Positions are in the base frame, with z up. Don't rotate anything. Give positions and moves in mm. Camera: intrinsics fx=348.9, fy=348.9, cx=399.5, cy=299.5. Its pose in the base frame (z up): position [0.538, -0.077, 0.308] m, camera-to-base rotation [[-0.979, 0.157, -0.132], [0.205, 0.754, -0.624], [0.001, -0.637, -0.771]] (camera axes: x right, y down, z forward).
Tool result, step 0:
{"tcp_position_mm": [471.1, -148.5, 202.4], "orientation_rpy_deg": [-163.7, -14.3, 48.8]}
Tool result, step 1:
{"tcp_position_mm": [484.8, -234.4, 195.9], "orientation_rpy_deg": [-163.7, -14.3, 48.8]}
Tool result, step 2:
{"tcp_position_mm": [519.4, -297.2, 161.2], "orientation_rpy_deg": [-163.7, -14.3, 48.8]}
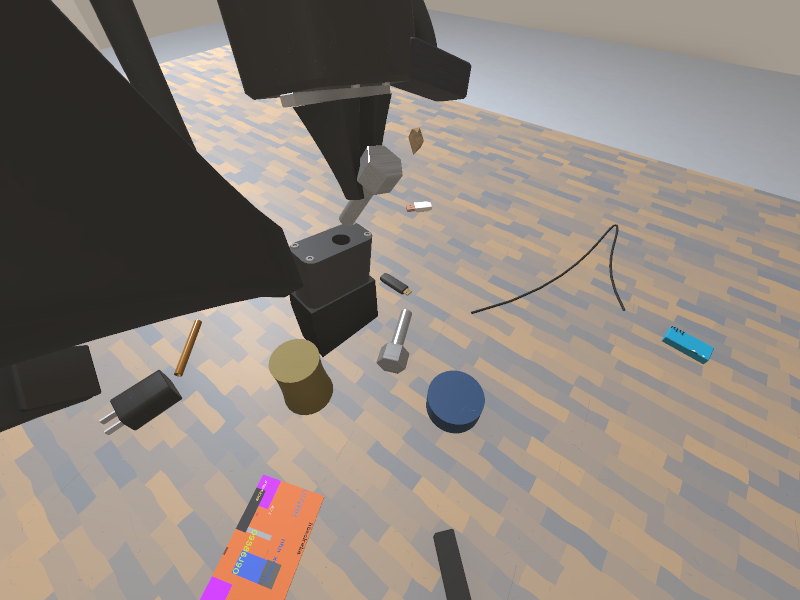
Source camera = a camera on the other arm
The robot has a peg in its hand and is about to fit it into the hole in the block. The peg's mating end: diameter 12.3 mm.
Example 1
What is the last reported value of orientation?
[-163.7, -14.3, 48.8]
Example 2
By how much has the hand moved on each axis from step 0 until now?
[48.3, -148.7, -41.2]
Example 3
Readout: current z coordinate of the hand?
161.2 mm
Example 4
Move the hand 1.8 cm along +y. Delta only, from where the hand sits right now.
[0.0, 18.0, 0.0]
